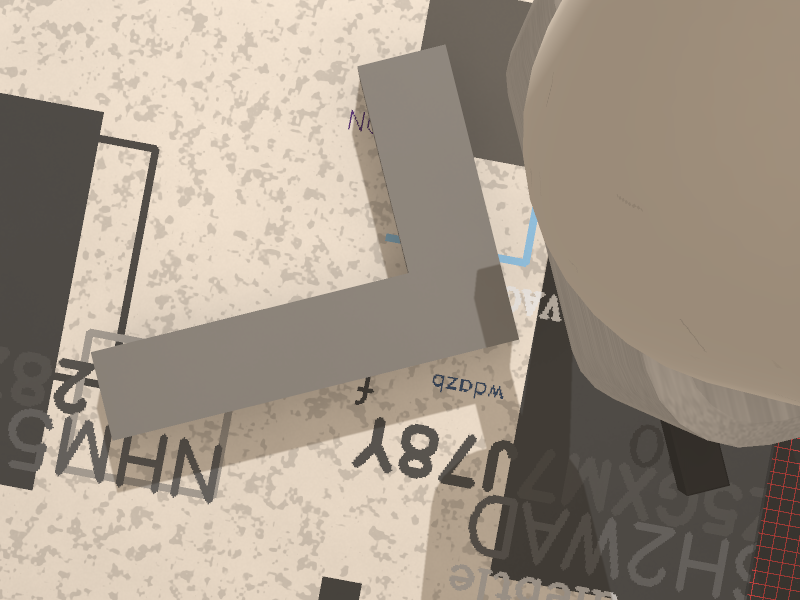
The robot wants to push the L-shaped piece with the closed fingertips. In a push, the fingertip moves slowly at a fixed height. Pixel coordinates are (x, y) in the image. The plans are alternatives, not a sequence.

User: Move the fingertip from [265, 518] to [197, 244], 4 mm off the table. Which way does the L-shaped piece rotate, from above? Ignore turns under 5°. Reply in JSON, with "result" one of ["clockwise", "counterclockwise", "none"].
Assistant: {"result": "clockwise"}

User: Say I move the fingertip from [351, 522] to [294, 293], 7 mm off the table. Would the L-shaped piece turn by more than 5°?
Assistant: Yes

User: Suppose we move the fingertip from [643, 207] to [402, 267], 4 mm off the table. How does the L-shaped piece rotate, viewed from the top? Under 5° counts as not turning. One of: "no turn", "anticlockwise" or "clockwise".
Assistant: no turn

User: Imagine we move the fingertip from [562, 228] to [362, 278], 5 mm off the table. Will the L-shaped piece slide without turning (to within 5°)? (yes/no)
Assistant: yes

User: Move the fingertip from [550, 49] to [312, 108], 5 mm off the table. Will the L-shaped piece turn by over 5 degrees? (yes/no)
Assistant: yes

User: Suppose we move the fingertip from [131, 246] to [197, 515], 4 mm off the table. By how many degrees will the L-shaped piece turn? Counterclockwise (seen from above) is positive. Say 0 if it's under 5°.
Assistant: 35

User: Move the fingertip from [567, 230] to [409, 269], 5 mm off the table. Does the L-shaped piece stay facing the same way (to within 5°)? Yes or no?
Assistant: Yes

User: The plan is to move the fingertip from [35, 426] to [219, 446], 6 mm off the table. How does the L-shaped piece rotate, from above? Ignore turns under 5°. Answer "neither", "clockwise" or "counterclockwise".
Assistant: counterclockwise

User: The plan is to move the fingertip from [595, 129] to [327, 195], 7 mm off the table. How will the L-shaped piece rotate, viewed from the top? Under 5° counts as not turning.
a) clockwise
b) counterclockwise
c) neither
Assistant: b

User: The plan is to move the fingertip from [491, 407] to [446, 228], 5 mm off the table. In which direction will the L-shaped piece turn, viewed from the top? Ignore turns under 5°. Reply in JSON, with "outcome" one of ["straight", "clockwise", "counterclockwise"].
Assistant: {"outcome": "counterclockwise"}

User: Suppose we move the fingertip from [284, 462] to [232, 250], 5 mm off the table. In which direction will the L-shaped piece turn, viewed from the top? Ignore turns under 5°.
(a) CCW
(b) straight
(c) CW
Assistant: c

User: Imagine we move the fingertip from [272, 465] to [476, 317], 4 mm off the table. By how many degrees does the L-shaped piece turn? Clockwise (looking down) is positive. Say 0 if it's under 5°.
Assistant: -8
